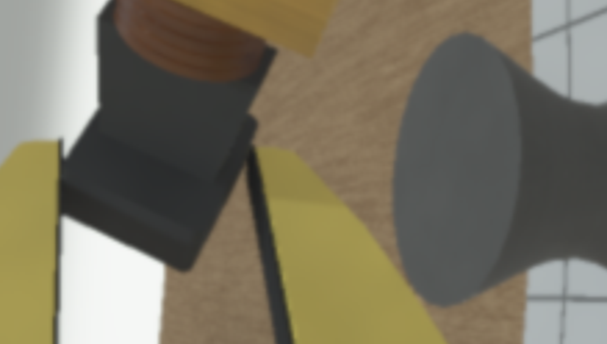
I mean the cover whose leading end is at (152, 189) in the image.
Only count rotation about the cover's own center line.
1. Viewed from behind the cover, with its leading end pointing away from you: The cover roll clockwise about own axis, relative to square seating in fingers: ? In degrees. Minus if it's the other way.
27

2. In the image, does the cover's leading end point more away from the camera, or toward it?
Away

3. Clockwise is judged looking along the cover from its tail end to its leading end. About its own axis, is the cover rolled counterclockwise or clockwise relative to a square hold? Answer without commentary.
Clockwise

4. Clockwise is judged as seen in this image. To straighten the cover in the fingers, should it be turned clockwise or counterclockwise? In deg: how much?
27° counterclockwise
